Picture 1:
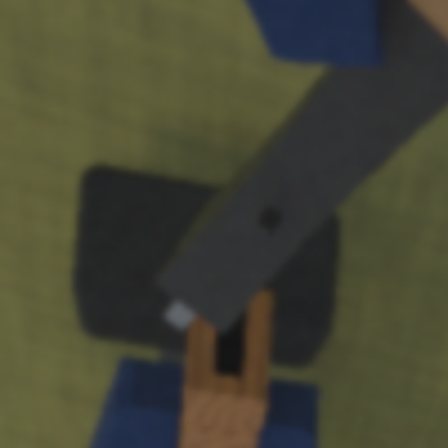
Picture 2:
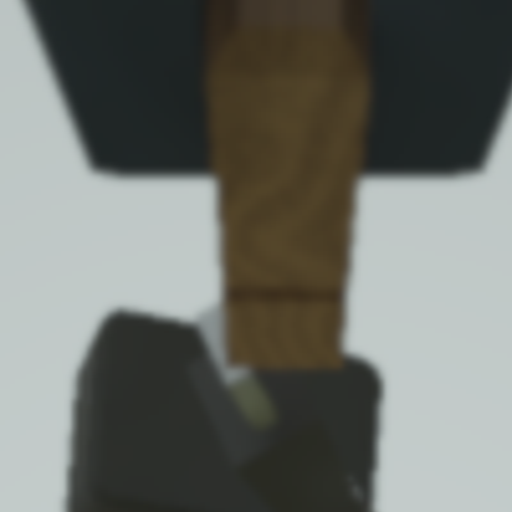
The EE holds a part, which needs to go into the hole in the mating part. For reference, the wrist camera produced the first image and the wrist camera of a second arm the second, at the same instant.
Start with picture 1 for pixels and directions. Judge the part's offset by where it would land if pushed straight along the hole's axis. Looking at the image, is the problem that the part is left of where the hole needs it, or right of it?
It's left of it.

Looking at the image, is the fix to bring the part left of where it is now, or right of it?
The fix is to bring it right.

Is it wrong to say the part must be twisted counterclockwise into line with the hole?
No

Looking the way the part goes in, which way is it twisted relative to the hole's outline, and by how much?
Clockwise, 23.7°

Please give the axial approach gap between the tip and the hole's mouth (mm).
3 mm

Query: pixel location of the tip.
(188, 299)

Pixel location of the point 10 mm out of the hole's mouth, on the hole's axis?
(239, 284)

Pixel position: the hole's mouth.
(230, 340)

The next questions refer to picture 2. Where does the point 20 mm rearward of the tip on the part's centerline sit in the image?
(312, 489)

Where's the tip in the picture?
(221, 342)

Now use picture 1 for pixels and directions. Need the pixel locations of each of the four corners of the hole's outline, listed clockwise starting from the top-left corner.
(218, 303), (247, 307), (242, 377), (213, 373)

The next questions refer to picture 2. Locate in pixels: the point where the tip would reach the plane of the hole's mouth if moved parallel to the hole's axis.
(219, 315)

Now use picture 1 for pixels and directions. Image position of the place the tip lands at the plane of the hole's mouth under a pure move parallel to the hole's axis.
(187, 314)

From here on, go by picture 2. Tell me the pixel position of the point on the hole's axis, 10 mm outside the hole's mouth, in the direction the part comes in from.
(282, 381)

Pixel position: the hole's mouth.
(284, 289)

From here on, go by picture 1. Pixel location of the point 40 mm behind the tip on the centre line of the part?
(428, 28)

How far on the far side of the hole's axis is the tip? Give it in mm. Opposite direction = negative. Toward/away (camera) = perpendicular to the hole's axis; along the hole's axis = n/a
+2

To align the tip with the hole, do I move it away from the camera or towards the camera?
Towards

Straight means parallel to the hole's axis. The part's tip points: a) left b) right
a

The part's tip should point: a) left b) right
b
